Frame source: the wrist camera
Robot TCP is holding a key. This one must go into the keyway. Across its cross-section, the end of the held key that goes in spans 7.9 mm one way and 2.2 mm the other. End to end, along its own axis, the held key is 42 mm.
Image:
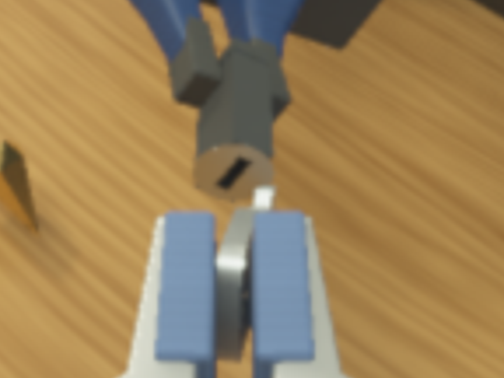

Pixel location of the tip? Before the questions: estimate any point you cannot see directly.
(269, 191)
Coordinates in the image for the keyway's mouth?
(233, 173)
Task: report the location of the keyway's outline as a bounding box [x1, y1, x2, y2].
[213, 155, 253, 191]
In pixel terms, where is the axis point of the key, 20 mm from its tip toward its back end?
(252, 243)
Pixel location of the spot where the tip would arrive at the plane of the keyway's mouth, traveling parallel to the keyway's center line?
(268, 184)
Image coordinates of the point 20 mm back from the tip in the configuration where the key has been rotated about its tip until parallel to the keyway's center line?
(272, 282)
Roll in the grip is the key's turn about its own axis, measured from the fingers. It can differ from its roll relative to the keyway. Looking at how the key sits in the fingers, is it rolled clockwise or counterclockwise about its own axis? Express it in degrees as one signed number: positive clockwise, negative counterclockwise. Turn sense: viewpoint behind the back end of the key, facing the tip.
+2
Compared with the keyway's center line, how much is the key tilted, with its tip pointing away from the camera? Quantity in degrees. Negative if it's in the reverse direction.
+23
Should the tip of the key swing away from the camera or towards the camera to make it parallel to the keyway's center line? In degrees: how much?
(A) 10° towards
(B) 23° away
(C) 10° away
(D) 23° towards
D
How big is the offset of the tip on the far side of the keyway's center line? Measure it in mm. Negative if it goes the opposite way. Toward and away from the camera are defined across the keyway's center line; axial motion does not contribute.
+3
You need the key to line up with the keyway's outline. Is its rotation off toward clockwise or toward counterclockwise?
It's off toward counterclockwise.
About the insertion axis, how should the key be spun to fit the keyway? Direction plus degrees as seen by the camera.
CW 30°
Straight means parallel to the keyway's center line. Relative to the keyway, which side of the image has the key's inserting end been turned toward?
Right
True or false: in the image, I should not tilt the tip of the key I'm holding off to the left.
False
